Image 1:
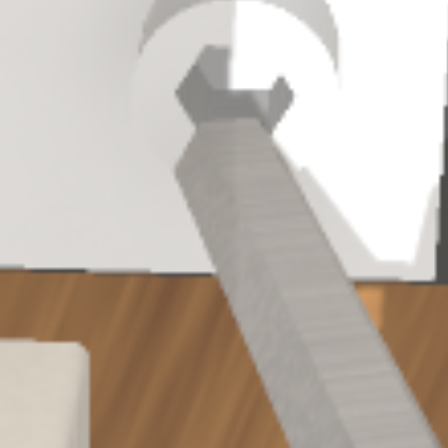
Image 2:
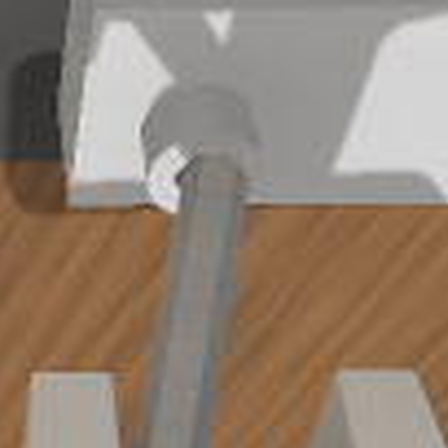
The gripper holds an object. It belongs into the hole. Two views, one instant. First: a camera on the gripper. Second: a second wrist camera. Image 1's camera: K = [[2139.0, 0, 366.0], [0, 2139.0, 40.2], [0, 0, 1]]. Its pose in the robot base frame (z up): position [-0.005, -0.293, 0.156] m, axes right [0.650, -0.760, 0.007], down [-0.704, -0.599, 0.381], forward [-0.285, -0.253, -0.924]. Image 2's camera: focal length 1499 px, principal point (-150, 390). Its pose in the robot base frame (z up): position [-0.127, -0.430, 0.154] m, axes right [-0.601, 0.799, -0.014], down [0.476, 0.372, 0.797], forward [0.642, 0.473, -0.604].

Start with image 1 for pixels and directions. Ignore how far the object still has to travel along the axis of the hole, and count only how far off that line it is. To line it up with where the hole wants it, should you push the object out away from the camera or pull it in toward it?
Pull in
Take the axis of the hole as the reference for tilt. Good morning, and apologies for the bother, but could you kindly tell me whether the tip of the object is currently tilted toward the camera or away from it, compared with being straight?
Away
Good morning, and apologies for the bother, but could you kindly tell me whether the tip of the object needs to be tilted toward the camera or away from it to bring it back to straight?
Toward
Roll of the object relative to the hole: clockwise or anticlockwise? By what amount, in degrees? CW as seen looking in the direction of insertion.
1.7° anticlockwise
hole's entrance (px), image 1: (235, 95)
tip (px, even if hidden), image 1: (227, 162)
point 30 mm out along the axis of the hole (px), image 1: (206, 330)
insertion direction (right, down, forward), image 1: [-0.01, -0.38, 0.92]
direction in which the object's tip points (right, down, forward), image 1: [-0.26, -0.36, 0.90]
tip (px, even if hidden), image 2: (216, 174)
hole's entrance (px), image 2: (206, 177)
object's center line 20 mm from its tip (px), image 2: (193, 309)
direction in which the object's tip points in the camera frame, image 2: [0.26, -0.79, 0.56]
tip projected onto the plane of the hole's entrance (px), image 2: (213, 155)
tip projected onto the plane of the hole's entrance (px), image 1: (230, 142)
